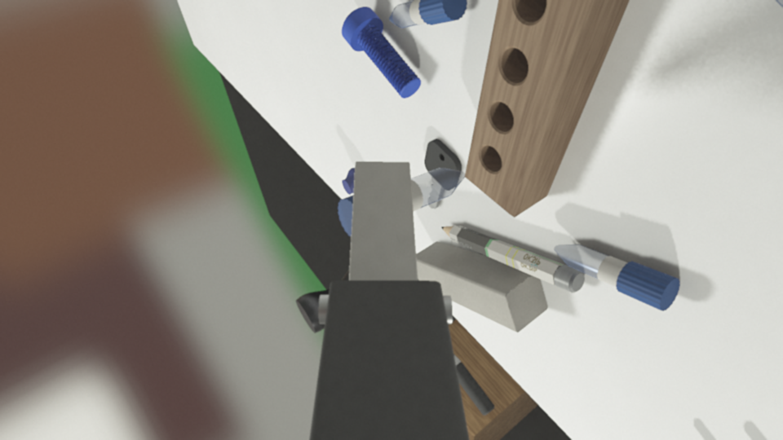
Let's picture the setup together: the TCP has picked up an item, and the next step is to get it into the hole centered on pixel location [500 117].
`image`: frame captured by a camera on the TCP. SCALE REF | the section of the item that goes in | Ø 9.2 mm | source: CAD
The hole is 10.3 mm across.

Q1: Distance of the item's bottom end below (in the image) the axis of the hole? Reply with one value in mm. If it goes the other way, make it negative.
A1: 10.3
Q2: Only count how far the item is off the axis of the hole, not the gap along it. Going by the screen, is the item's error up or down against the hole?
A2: The error is down on the screen.
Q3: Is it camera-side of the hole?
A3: No.
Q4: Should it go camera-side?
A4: Yes.
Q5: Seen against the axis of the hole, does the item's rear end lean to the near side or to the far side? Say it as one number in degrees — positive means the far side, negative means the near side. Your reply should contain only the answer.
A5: -9
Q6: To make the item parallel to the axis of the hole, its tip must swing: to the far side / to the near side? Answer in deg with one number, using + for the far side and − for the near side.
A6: -9
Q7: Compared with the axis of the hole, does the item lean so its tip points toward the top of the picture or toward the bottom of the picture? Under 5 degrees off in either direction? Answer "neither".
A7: Down
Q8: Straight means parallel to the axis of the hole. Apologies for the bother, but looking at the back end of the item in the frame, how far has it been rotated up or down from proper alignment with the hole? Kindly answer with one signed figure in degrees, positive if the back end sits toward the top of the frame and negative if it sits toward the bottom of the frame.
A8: +6°
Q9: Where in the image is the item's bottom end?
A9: (462, 174)
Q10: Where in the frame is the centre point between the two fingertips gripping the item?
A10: (381, 202)
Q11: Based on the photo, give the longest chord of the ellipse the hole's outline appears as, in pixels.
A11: 32
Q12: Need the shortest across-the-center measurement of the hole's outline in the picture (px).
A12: 22
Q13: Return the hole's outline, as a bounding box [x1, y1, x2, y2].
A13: [488, 102, 512, 132]
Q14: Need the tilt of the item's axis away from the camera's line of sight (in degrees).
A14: 47
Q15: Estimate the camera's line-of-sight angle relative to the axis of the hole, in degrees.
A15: 49
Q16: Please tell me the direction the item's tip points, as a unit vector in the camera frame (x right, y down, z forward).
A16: [0.79, -0.33, 0.52]
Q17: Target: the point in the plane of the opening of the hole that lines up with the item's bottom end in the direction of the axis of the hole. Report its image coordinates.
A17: (510, 147)
